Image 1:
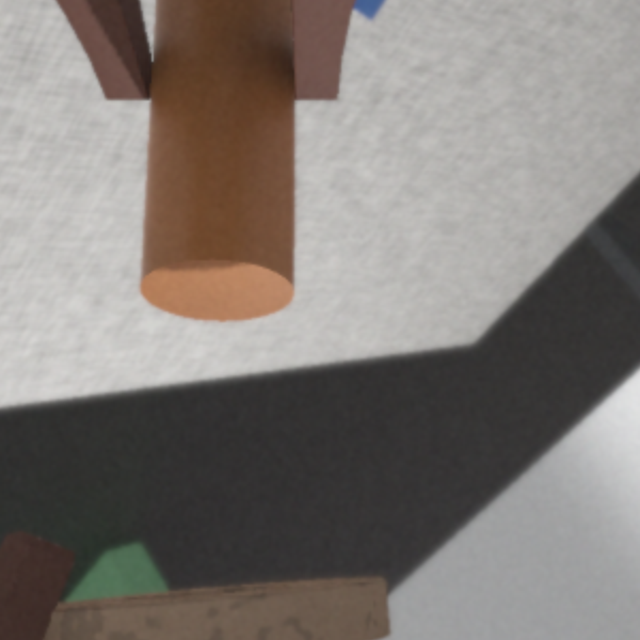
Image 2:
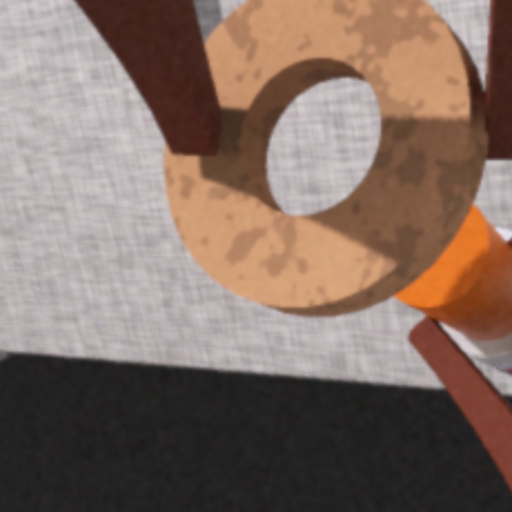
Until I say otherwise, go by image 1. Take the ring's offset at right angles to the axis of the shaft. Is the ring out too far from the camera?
Yes
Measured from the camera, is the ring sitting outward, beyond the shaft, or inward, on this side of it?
Outward
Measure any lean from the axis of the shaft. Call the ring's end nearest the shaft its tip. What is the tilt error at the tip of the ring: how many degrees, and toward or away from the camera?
10° toward the camera
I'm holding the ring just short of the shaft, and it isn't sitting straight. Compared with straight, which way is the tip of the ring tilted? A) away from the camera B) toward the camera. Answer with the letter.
B
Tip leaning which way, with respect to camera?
Toward the camera.
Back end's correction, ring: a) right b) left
b
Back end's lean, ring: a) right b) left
a
